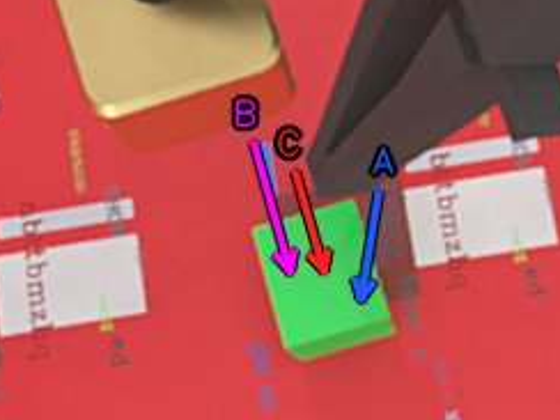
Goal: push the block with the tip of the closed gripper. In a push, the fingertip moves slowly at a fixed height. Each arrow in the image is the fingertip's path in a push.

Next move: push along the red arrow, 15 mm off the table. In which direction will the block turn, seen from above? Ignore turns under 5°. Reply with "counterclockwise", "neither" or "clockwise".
neither
